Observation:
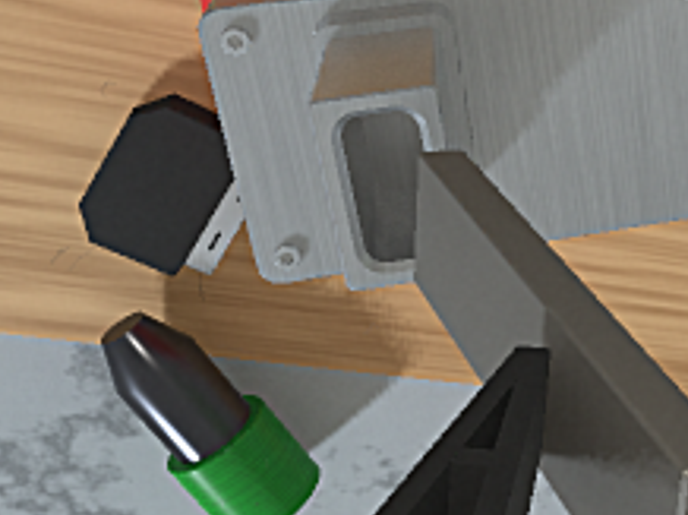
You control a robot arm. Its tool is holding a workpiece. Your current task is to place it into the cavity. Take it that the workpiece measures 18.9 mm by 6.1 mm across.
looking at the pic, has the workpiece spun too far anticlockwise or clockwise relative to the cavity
clockwise

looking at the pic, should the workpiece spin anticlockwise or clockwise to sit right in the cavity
anticlockwise

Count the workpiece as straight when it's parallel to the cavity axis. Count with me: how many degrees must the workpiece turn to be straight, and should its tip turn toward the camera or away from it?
3 degrees, toward the camera.

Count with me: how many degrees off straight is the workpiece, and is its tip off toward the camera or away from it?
3 degrees, away from the camera.

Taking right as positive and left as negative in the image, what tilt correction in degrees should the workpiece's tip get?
17°

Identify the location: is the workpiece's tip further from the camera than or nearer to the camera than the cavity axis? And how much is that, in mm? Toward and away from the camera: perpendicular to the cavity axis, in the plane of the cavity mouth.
5 mm nearer

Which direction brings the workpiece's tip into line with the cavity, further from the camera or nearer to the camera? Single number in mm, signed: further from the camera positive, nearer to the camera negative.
+5
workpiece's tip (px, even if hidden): (438, 215)
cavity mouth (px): (391, 191)
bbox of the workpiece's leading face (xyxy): [416, 151, 459, 278]
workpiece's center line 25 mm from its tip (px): (499, 294)
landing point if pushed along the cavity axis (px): (439, 163)
